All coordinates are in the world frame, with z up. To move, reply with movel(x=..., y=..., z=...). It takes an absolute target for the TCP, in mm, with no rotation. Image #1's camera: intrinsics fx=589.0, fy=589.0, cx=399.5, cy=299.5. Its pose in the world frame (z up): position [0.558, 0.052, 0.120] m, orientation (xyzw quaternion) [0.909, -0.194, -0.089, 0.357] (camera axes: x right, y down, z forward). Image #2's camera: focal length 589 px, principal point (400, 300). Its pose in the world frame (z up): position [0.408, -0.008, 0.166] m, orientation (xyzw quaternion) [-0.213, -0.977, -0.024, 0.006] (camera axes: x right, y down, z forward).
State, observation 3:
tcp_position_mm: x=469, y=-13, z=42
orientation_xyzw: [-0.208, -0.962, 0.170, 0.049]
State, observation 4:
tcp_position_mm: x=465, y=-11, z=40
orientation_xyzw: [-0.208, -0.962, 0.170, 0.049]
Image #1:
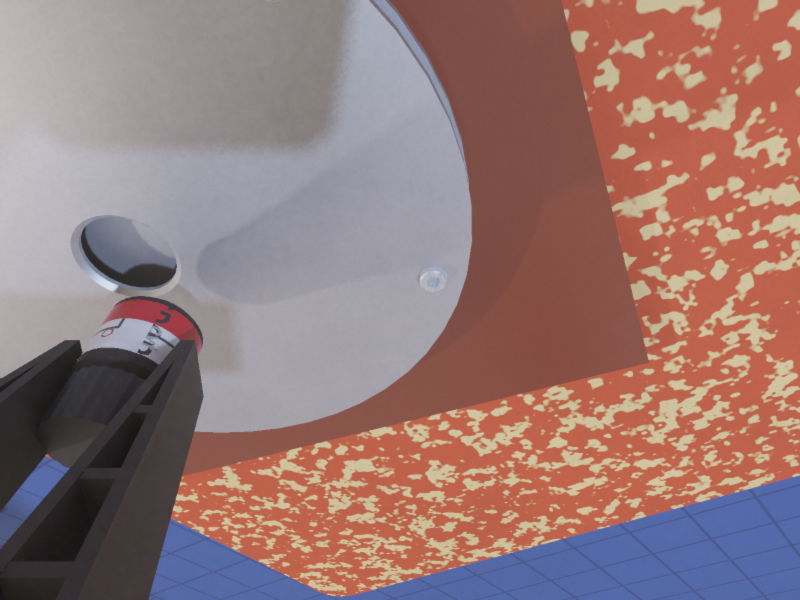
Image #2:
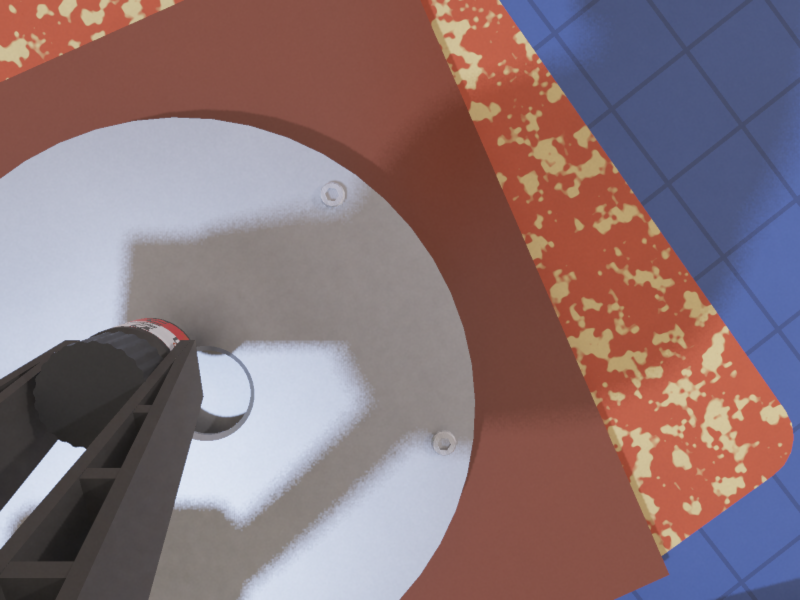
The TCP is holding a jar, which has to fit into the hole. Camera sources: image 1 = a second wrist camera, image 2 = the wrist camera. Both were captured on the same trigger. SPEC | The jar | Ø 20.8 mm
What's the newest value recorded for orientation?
[-0.208, -0.962, 0.170, 0.049]
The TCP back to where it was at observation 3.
movel(x=469, y=-13, z=42)
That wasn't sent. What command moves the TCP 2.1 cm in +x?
movel(x=486, y=-11, z=40)
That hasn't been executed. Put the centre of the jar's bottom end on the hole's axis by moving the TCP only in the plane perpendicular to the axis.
movel(x=461, y=2, z=40)
